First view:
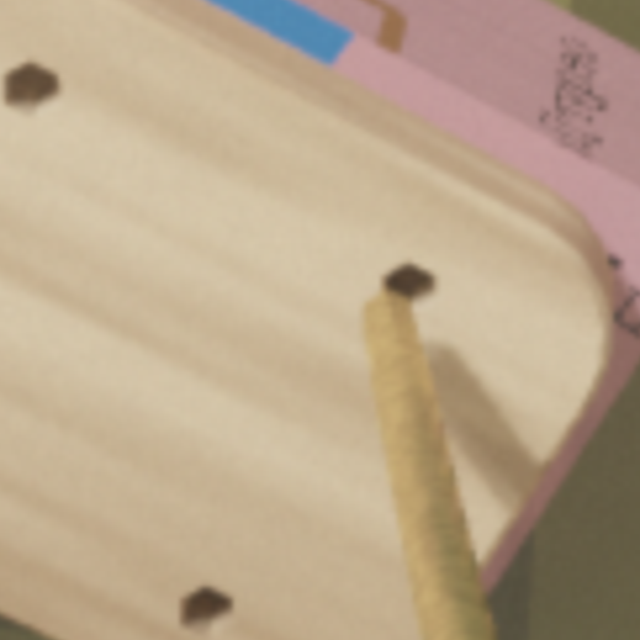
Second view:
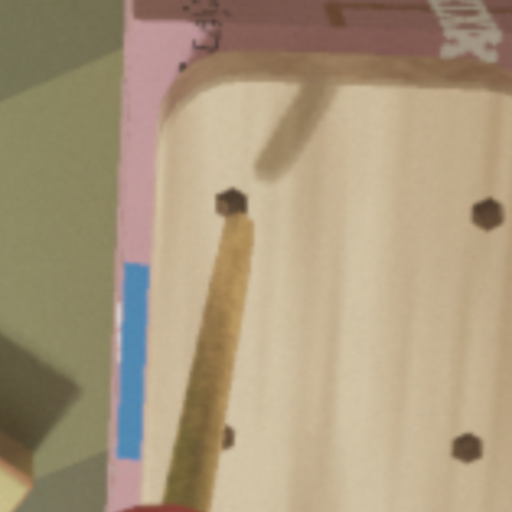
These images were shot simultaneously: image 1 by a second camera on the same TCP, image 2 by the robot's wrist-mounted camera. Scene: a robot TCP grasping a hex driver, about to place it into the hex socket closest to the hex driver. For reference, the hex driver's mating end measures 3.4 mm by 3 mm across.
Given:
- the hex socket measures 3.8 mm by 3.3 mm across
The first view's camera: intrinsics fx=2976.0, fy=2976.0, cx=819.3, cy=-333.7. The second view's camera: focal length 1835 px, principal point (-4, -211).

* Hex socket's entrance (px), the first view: (409, 290)
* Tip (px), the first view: (386, 314)
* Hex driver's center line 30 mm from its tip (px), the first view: (434, 533)
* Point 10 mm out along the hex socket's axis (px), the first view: (395, 365)
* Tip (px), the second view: (239, 228)
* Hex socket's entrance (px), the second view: (231, 204)
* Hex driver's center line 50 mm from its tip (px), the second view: (192, 472)
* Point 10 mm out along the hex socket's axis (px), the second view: (239, 251)
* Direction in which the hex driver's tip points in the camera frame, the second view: [0.20, -0.12, 0.97]
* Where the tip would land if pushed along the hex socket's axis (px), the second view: (237, 213)
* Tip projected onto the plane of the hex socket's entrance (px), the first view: (391, 290)

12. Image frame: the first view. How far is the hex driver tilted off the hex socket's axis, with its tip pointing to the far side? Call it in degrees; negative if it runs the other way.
6

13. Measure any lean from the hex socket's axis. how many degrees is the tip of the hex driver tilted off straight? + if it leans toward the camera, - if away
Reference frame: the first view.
-6°

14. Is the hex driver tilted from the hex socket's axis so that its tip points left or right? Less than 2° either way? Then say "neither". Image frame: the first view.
Left

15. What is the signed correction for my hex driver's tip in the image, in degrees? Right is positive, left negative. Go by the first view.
9°

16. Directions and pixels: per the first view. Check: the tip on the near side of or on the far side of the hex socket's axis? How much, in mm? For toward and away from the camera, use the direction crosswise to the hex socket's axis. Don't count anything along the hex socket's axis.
Far side, 0.2 mm

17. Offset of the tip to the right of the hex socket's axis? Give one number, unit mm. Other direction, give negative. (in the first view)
-1.1

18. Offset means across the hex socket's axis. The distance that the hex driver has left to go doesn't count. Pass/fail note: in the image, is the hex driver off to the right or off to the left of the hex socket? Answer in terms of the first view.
Off to the left

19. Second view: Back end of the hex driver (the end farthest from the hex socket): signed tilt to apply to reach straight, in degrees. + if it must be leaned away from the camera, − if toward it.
8°

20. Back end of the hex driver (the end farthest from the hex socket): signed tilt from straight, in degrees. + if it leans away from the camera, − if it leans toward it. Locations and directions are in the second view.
-8°
